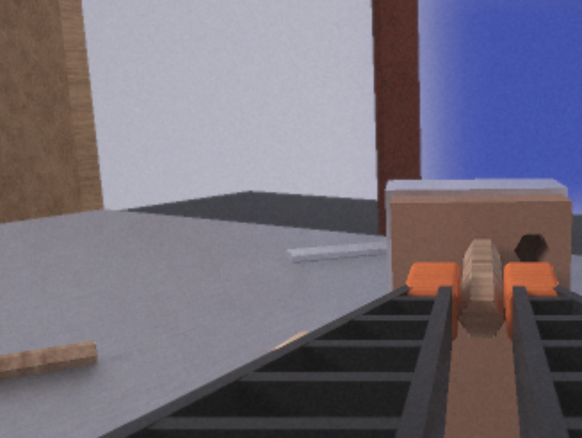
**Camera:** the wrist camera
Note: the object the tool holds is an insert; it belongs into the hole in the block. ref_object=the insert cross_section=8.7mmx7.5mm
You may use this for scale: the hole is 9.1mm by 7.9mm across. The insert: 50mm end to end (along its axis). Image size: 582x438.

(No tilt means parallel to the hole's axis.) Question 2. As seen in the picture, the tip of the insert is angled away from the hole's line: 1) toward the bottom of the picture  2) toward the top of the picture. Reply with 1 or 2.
2

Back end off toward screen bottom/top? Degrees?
Toward screen bottom, 2°

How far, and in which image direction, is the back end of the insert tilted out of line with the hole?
5° to the left

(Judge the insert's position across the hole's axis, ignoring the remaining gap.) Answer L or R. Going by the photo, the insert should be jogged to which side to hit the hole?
R

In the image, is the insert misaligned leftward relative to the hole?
Yes

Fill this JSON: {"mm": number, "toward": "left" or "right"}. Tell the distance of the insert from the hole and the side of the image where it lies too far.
{"mm": 12.6, "toward": "left"}
